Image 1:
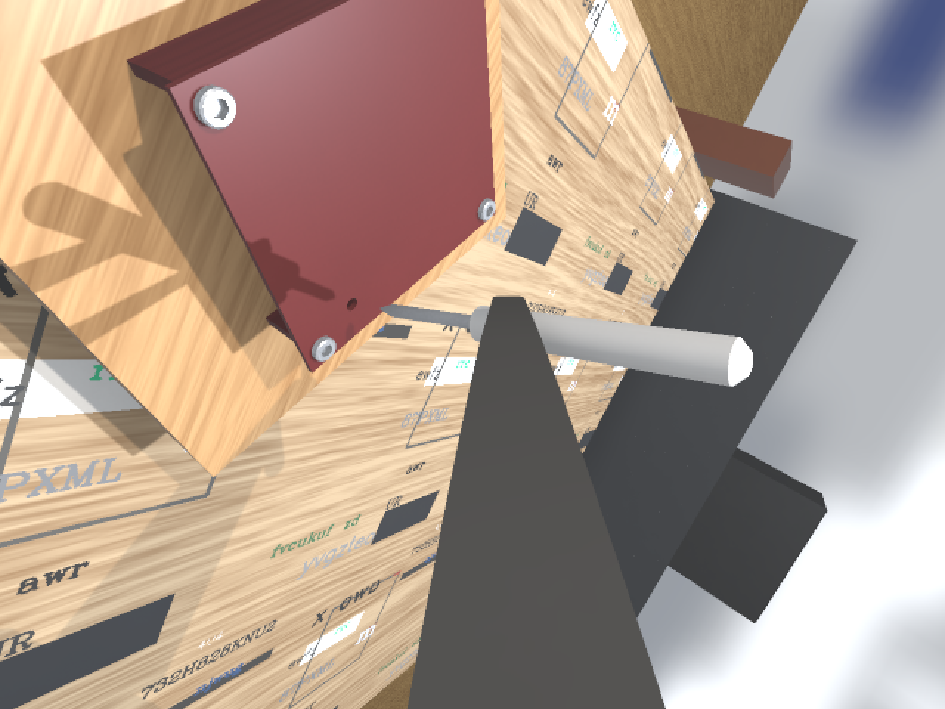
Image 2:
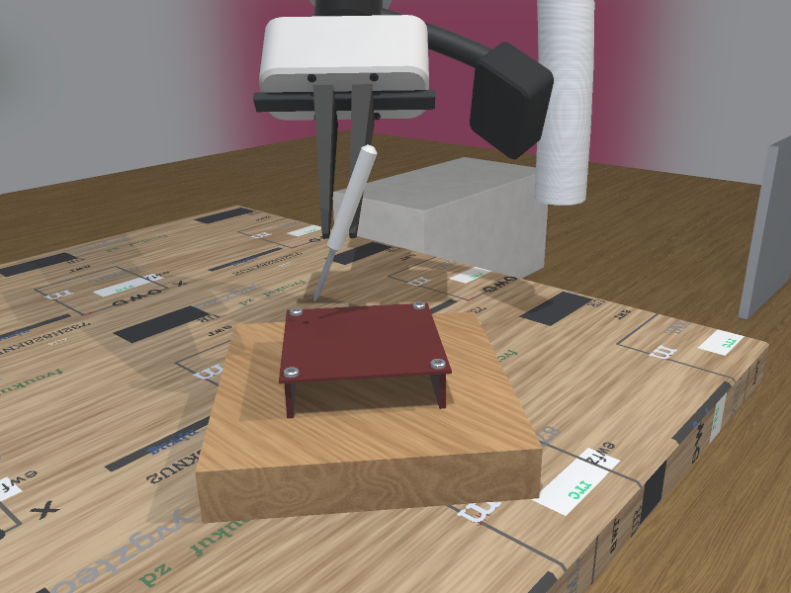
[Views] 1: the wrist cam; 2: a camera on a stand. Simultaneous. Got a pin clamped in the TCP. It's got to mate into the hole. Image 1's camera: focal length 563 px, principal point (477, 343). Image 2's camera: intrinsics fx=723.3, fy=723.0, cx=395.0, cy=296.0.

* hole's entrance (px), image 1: (352, 304)
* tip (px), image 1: (380, 308)
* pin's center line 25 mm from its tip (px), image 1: (452, 319)
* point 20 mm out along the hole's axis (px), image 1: (405, 337)
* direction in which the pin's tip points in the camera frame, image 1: [-0.76, -0.14, 0.63]
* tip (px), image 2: (314, 302)
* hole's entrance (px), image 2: (305, 322)
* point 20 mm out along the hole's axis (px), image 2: (303, 287)
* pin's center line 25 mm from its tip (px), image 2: (329, 260)
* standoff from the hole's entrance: 12 mm
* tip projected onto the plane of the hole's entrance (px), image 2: (315, 322)
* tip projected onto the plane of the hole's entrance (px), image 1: (349, 289)
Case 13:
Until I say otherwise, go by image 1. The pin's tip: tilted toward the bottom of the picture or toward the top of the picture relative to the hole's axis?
down
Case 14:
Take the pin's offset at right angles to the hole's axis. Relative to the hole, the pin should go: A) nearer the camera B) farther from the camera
B
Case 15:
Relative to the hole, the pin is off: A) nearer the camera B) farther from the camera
A
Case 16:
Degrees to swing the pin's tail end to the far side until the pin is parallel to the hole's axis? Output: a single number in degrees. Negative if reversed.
16
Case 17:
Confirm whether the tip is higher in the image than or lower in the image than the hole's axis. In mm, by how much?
3 mm higher
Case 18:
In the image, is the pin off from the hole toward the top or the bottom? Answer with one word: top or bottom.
top
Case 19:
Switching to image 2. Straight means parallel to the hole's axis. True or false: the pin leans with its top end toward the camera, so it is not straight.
True
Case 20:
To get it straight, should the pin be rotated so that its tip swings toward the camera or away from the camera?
Toward the camera
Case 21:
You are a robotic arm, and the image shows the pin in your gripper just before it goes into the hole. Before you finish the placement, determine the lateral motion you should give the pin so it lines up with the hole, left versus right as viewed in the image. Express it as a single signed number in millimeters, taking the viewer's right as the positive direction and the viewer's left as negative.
-5 mm
